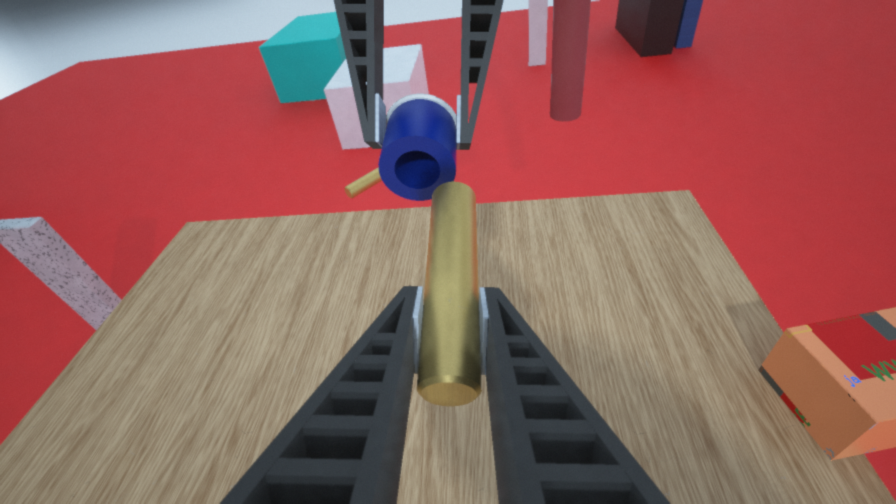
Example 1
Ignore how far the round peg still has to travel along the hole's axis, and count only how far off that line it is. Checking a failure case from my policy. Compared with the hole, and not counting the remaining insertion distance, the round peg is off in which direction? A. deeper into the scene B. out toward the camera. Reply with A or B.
A

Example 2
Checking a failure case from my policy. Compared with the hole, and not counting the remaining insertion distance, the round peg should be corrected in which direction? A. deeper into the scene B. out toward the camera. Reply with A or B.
B

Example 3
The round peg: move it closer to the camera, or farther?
Closer

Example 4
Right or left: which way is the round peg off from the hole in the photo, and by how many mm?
Right, 14.8 mm
